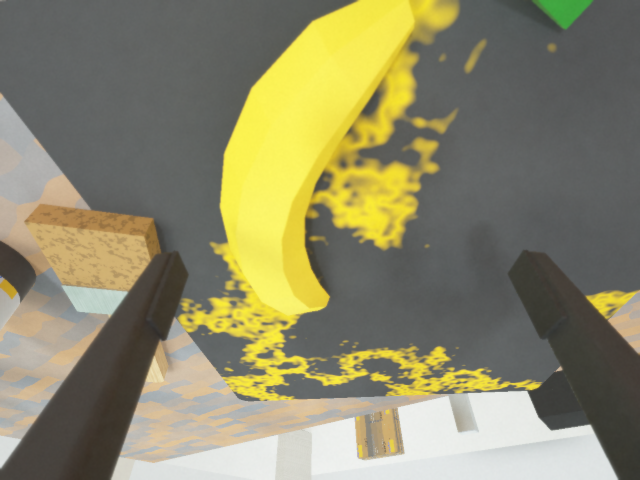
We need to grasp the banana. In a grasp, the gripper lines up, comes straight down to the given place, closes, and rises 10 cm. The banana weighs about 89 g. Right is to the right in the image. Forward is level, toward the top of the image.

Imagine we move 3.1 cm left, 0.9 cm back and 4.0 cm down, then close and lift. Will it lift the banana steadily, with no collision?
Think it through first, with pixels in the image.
Open fingertips: (143, 202) and (393, 202)
Their height above the table: 0.8 cm
Way in: clear.
The fingers overlap it by 2.2 cm from their tips.
Width at the pads: 3.5 cm
Once gripped, the pads press on it about 5° from head-on.
Weight: about 89 g
Center of mass: (284, 212), 0.9 cm horizontally from the middle of where it's gripped
The pads can hold that.
Answer: Yes

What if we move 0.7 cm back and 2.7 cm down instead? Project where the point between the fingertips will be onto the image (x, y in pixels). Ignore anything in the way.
(343, 221)

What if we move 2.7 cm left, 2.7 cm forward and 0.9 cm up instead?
(246, 220)
